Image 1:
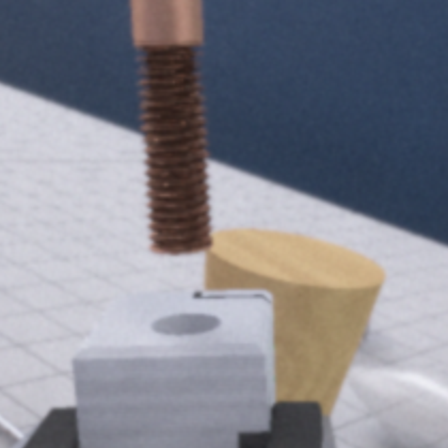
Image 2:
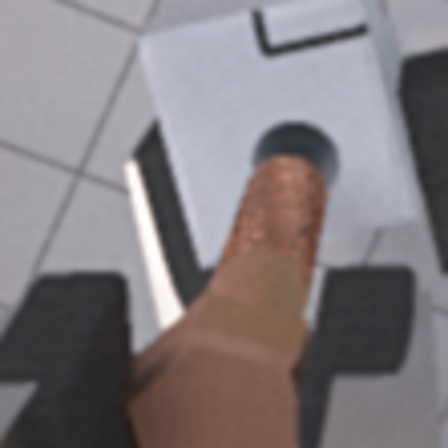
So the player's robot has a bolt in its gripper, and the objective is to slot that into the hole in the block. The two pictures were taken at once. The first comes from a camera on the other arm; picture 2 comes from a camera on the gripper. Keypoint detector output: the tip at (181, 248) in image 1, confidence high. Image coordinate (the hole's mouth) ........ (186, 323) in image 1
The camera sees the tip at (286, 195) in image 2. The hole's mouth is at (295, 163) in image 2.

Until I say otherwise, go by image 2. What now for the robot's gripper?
It's lined up and straight, so guide it straight in.
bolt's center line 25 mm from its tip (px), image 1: (168, 34)
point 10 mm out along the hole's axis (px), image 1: (181, 245)
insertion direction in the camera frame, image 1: [0.02, 0.96, 0.26]
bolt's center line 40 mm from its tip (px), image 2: (234, 381)
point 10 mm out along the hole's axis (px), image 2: (286, 196)
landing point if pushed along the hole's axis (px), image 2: (295, 163)
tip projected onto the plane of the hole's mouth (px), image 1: (186, 323)
